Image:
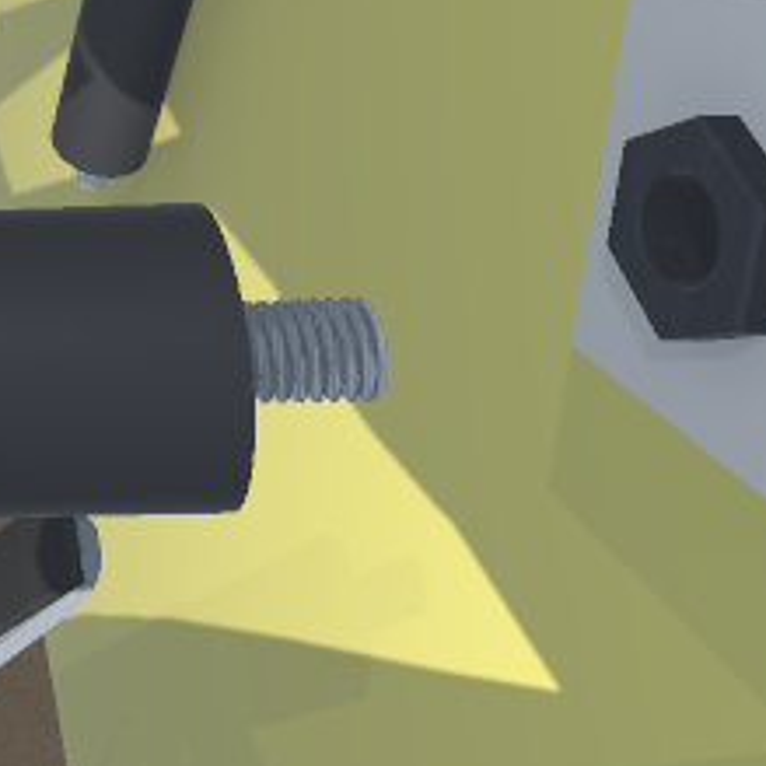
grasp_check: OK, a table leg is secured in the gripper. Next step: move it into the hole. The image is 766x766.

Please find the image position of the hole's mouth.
(675, 229)
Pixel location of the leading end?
(370, 348)
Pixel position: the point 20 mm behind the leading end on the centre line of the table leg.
(107, 356)
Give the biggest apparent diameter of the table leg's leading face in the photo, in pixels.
104 px
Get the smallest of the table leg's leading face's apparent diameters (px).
35 px
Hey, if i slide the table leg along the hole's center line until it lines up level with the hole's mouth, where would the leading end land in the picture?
(636, 357)
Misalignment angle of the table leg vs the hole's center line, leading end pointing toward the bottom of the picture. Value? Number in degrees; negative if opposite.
-4
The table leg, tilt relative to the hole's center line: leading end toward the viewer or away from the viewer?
toward
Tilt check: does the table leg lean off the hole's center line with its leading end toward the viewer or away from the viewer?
toward
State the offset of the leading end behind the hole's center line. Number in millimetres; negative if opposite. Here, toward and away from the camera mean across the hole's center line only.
6.0
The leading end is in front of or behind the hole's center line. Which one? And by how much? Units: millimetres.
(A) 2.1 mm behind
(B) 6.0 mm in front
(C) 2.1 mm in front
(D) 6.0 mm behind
D
